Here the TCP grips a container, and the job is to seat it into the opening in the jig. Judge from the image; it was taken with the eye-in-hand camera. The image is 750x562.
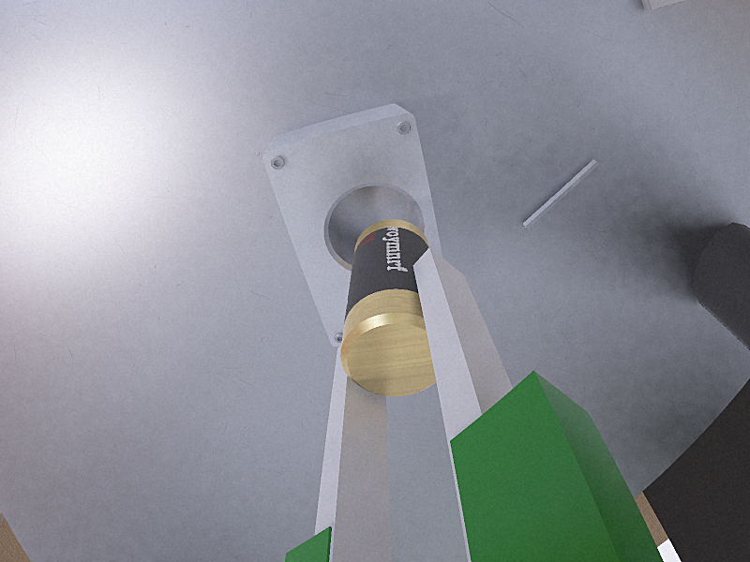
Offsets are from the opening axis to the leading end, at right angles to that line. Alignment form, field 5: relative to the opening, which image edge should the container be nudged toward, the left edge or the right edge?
Left edge
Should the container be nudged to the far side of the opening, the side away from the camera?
No
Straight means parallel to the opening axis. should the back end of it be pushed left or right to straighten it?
right
